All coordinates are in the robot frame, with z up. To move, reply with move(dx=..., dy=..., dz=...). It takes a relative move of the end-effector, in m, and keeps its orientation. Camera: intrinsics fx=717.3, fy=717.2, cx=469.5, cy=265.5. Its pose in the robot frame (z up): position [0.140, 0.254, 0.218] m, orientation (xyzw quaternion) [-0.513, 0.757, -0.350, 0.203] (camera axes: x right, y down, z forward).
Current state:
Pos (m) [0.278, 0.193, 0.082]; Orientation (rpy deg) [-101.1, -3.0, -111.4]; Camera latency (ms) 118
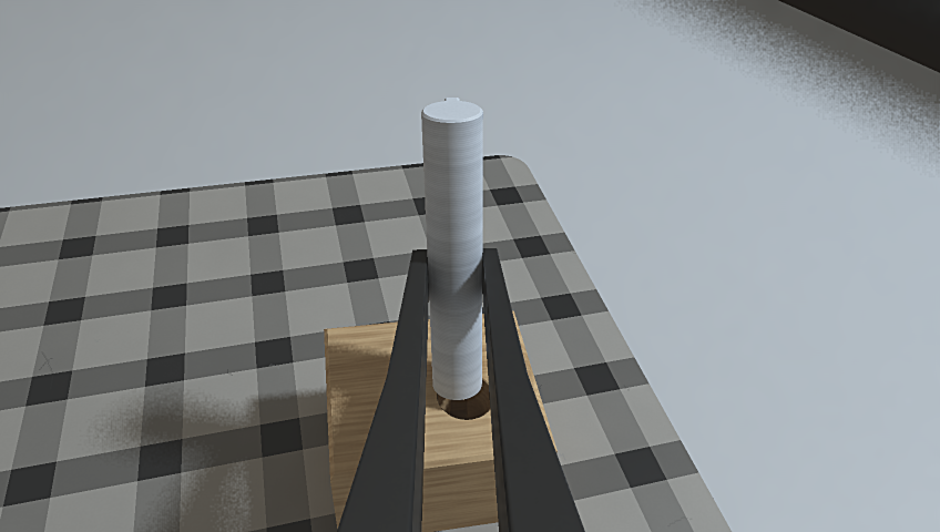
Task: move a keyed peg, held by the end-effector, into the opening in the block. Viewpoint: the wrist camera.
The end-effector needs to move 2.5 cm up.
move(dx=0.000, dy=0.000, dz=0.025)
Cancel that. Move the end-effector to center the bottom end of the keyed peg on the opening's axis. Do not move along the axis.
move(dx=-0.003, dy=-0.002, dz=0.000)
